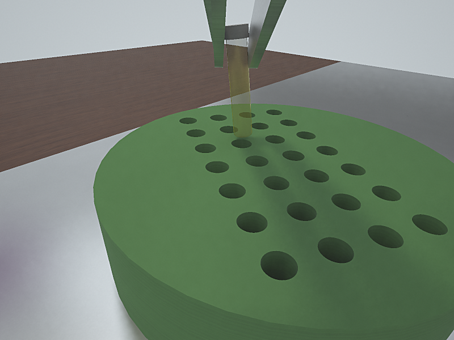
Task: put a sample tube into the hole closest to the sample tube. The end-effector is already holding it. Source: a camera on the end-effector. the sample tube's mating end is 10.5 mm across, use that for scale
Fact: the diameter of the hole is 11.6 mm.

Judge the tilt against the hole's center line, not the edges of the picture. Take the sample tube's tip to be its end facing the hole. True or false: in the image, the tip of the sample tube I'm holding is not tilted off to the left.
True

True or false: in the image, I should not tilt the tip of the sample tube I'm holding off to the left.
False

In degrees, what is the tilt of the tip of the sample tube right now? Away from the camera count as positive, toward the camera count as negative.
-3°

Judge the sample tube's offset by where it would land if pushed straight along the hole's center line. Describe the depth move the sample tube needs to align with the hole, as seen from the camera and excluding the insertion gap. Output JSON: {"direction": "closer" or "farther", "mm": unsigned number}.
{"direction": "closer", "mm": 5.0}

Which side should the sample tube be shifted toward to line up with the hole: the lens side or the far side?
the lens side
